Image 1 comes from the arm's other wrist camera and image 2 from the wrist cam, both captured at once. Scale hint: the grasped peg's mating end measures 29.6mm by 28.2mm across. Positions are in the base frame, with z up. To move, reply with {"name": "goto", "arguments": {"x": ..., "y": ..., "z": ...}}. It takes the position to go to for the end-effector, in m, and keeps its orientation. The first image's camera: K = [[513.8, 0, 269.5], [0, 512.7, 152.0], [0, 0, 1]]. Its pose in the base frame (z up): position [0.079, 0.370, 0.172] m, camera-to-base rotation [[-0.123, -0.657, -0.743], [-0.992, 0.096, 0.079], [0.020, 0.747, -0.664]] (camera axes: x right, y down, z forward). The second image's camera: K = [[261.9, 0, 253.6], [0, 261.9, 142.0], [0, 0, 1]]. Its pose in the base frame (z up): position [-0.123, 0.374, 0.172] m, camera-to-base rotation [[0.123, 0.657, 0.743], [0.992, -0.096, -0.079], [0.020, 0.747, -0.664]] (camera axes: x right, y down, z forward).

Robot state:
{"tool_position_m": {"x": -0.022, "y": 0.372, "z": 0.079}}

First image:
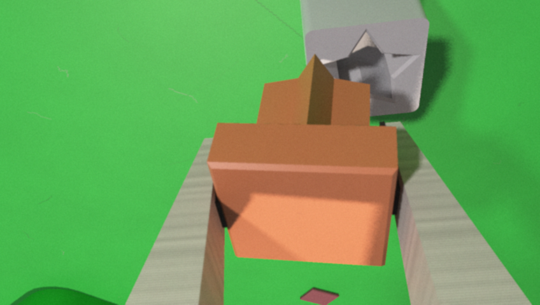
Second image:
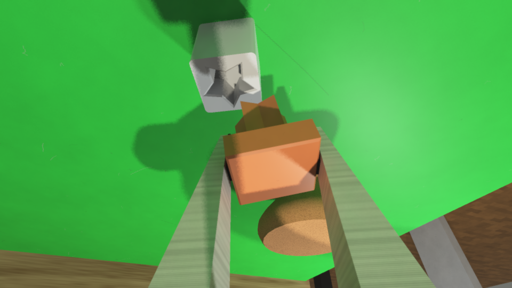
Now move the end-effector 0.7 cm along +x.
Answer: {"name": "goto", "arguments": {"x": -0.015, "y": 0.372, "z": 0.079}}
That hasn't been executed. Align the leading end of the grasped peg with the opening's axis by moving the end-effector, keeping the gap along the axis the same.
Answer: {"name": "goto", "arguments": {"x": -0.031, "y": 0.355, "z": 0.079}}
